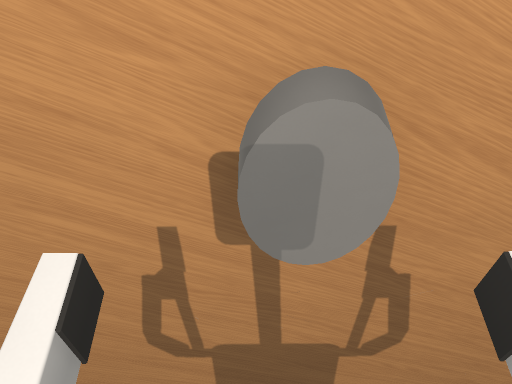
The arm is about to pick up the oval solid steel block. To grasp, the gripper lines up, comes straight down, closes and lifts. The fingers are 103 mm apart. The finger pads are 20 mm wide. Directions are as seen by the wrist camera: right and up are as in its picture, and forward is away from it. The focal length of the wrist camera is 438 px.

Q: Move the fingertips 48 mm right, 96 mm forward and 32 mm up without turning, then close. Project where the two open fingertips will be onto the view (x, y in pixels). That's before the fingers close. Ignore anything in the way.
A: (267, 170) and (481, 169)

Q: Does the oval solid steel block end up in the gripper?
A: No

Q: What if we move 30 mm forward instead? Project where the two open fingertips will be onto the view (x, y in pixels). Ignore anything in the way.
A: (128, 256) and (439, 255)

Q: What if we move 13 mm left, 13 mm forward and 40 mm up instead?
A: (68, 127) and (419, 126)

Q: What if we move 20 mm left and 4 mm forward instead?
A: (25, 270) and (405, 269)

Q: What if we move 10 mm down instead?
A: (94, 310) and (486, 308)

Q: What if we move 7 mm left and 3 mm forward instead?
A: (70, 271) and (454, 269)

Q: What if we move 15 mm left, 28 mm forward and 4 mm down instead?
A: (82, 270) and (396, 268)
